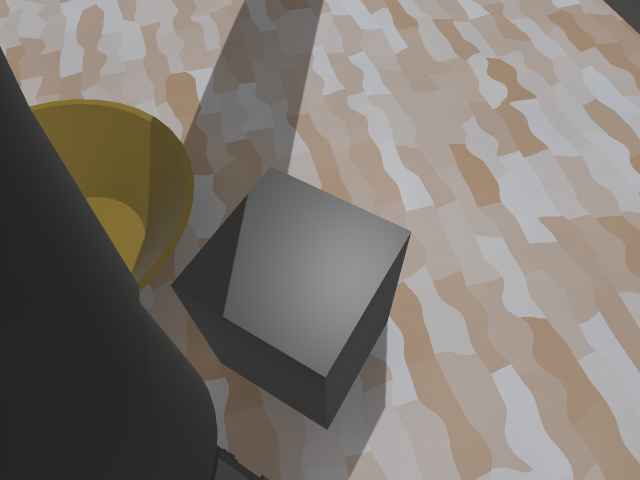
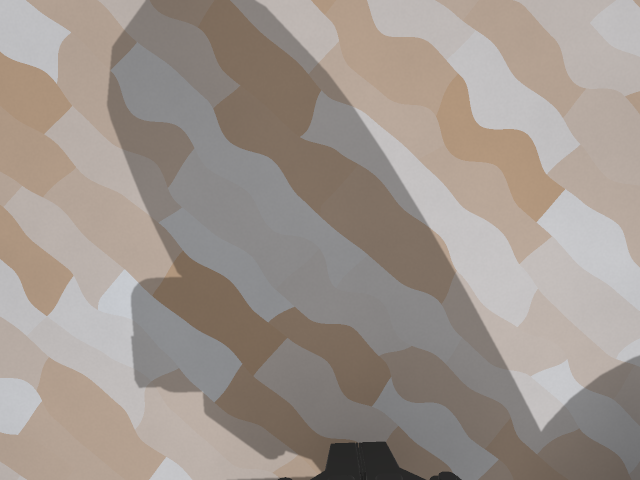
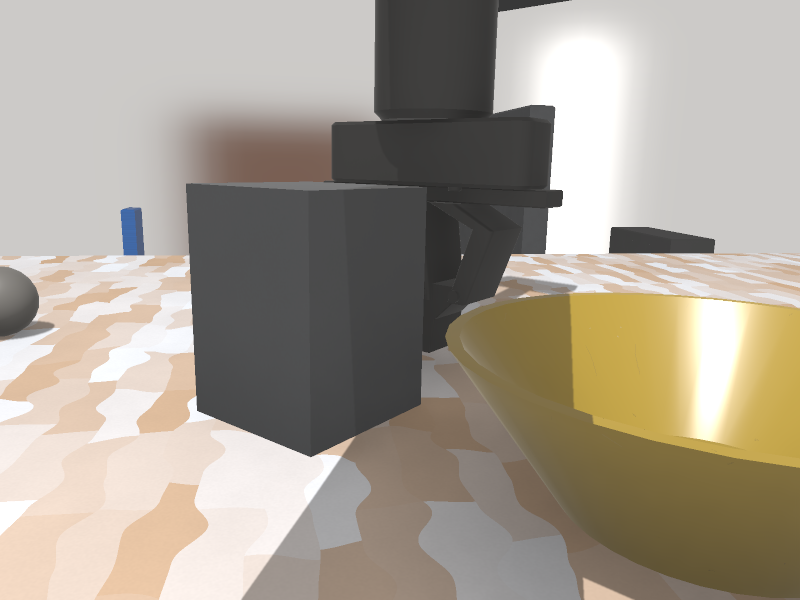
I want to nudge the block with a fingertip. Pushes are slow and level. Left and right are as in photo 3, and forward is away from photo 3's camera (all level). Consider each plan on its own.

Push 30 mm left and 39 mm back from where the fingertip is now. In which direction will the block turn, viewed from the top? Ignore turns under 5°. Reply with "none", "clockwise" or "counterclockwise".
none

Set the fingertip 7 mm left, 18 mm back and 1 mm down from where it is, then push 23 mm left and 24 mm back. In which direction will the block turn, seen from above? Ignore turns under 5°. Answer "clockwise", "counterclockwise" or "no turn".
no turn

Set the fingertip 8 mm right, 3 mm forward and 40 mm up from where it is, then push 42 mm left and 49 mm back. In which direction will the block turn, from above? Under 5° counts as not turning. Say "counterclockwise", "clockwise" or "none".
none

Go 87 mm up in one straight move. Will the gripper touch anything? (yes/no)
no

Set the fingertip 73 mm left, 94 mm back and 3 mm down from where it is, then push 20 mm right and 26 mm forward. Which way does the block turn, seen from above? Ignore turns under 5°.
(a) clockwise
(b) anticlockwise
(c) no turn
c

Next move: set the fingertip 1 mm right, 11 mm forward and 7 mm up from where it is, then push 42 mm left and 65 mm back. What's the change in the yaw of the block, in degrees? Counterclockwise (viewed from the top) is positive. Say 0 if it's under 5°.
0
